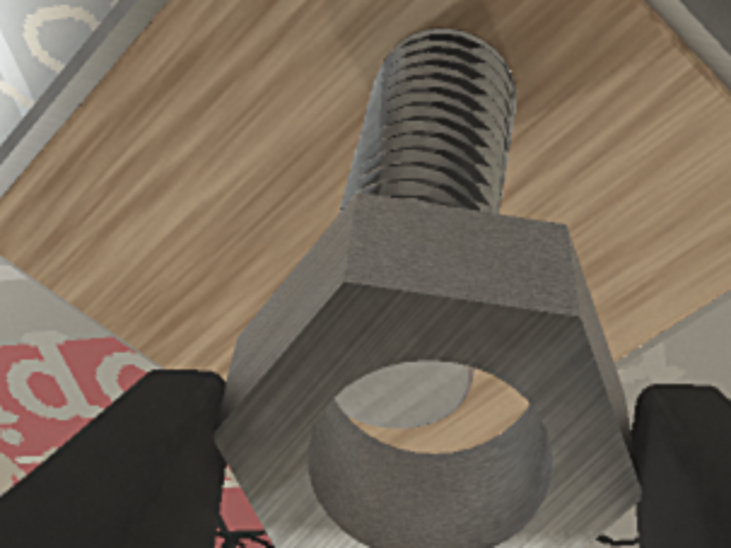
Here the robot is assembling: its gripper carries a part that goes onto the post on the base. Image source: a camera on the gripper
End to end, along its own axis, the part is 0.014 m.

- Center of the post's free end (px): (386, 371)
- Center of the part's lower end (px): (433, 363)
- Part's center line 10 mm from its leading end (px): (430, 437)
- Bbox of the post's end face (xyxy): [306, 308, 467, 428]
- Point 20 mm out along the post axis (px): (349, 544)
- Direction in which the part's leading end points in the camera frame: [0.03, -0.61, 0.79]
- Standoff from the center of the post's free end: 11.5 mm

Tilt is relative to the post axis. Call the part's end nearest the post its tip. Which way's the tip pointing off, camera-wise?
Away from the camera.

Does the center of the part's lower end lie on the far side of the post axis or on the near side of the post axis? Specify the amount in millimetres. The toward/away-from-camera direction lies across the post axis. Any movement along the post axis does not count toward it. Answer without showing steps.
13.0 mm to the near side

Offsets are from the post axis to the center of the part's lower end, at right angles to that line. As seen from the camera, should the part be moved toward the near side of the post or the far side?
far

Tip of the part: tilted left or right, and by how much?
Left by 4°

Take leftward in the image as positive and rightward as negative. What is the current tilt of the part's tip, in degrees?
4°
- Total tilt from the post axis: 14 degrees
